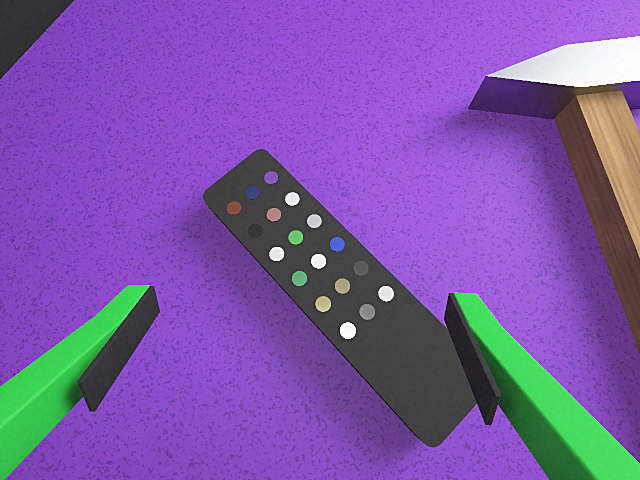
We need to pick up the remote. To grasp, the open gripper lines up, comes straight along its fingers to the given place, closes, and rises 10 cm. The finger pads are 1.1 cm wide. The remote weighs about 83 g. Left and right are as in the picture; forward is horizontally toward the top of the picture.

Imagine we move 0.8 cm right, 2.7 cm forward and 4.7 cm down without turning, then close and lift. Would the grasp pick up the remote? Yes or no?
No

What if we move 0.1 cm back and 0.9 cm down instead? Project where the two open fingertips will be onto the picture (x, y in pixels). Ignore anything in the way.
(168, 305) and (438, 312)

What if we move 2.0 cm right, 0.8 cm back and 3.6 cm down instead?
(239, 329) and (470, 336)

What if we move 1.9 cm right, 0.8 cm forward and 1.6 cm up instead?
(198, 262) and (522, 269)

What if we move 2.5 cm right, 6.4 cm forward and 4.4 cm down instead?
(262, 184) and (457, 187)

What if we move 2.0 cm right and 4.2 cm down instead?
(242, 312) and (463, 318)

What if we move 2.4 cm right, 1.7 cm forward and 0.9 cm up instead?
(225, 242) and (524, 248)
